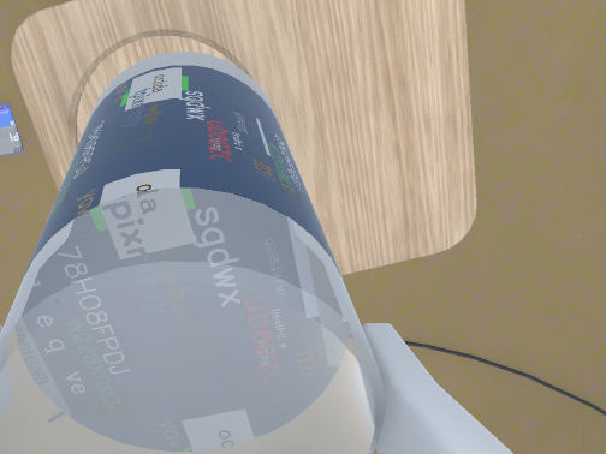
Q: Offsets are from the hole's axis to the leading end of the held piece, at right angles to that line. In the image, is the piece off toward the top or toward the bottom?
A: Bottom

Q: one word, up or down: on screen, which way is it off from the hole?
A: down

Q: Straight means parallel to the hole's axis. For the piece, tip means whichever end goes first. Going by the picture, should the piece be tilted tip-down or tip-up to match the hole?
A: tip-down

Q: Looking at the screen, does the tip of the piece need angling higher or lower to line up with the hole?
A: Lower

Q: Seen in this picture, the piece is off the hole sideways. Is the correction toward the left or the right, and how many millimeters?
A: Toward the left, 5.4 mm

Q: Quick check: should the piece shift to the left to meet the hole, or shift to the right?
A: It should shift to the left.

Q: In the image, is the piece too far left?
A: No
